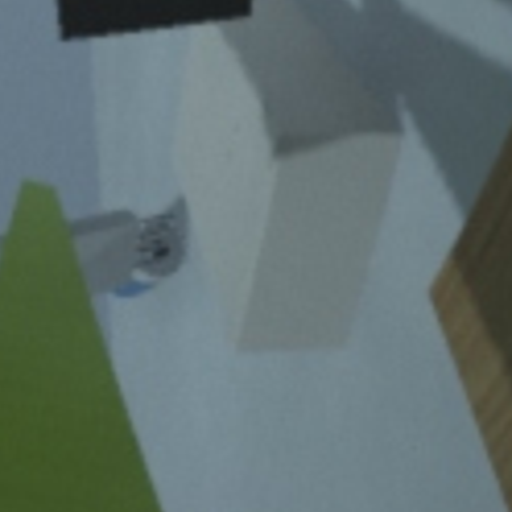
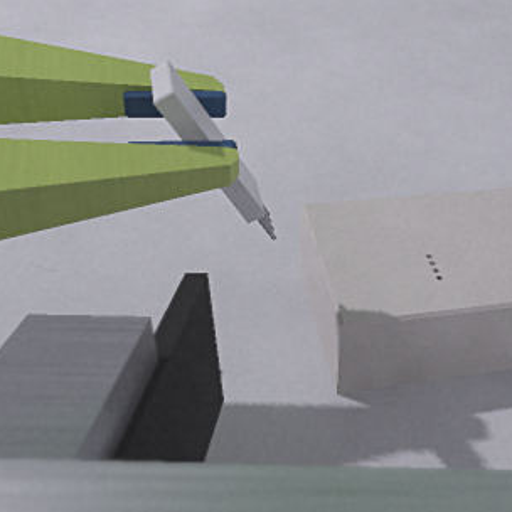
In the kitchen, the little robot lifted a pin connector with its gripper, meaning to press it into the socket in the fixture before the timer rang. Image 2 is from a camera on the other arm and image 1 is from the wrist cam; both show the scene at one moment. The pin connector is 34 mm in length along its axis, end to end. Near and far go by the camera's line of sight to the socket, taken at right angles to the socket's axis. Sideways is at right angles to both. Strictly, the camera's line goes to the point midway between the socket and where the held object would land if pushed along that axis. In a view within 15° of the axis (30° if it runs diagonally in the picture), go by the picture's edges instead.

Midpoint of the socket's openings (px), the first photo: [231, 146]
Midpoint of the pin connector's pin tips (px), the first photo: [168, 236]
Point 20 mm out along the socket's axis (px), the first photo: [121, 141]
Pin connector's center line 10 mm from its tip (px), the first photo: [109, 252]
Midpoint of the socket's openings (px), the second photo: [434, 266]
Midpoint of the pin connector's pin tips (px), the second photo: [271, 226]
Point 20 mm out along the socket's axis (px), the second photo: [447, 189]
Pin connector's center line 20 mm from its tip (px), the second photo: [211, 147]
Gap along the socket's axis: 0.0171 m
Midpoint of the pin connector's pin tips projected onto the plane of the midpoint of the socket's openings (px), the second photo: [272, 294]
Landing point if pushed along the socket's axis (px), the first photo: [285, 237]

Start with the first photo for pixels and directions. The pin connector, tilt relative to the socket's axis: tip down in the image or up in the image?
Up

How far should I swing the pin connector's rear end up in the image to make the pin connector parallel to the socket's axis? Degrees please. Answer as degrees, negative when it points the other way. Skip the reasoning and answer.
+14

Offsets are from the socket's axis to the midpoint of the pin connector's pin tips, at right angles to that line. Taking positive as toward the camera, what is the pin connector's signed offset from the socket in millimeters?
+33.2 mm

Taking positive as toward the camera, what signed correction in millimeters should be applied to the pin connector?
-33.2 mm

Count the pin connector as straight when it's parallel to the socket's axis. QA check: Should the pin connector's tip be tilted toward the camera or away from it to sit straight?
The tip should be tilted 26° toward the camera.

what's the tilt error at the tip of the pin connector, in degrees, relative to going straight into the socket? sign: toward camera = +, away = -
-26°

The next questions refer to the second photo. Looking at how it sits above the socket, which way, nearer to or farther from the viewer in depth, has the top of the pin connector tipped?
Toward the viewer

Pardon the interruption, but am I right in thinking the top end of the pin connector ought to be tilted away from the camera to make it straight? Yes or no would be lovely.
Yes
